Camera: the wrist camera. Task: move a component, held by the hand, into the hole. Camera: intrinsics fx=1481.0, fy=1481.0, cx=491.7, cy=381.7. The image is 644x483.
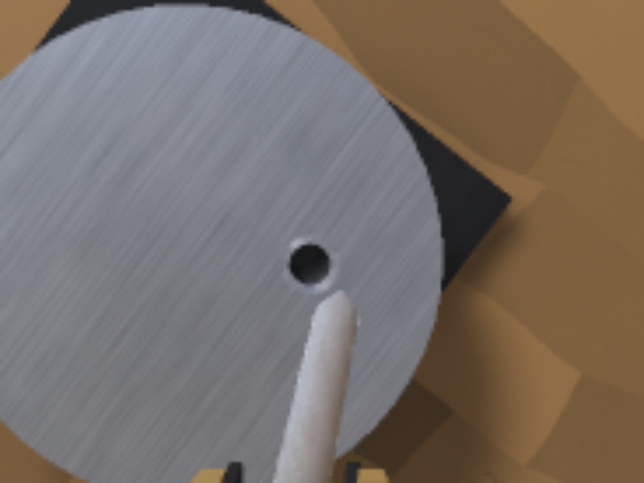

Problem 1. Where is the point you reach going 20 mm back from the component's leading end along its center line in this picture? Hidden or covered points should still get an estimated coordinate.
[327, 362]
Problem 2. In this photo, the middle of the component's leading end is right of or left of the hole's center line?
Right
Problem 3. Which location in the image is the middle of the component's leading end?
[341, 293]
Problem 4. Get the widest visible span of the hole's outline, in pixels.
42
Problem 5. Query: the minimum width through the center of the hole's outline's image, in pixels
41
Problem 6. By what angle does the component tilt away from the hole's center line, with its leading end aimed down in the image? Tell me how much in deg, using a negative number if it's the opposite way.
-15.0
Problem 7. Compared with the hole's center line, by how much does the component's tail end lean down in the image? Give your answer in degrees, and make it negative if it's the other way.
15.0
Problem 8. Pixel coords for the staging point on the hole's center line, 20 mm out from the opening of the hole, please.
[321, 281]
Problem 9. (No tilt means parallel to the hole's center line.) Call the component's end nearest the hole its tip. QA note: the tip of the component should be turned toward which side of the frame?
Left
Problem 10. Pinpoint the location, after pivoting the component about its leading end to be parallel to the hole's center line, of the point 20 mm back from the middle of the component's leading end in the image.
[358, 316]
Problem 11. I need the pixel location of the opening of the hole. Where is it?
[310, 265]
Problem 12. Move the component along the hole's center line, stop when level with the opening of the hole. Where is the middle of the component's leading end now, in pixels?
[321, 266]
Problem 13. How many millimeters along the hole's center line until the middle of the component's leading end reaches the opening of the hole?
Can't tell exactly when looking along the axis: probably 16 to 38 mm. A side view would settle it.
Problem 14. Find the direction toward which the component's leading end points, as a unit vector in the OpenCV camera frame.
[-0.01, -0.43, 0.90]
